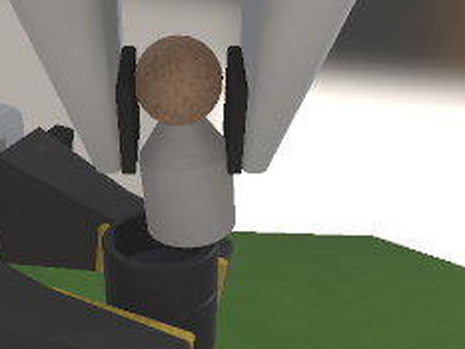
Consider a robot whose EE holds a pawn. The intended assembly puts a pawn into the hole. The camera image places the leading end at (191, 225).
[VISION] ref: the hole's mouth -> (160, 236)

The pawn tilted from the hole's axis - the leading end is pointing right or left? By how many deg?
Right, 5 degrees
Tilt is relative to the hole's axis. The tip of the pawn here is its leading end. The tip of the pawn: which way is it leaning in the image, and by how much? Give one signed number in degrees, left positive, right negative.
-5°
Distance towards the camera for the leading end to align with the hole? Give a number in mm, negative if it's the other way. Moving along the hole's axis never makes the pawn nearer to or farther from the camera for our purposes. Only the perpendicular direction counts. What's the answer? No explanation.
2.4
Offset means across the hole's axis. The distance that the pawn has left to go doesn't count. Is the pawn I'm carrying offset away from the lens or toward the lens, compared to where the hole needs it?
It's offset away from the lens.
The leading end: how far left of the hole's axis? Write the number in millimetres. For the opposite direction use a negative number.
-5.6
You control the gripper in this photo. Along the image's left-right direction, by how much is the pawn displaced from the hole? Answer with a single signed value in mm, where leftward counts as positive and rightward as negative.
-5.6 mm
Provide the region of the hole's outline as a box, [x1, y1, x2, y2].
[111, 212, 209, 263]
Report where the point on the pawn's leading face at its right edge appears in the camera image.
(233, 221)
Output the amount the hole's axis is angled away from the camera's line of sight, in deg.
58 degrees
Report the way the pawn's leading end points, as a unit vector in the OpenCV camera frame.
[0.09, 0.88, 0.46]
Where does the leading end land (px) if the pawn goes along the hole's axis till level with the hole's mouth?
(191, 228)
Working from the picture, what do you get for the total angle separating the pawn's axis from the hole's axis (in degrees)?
5 degrees
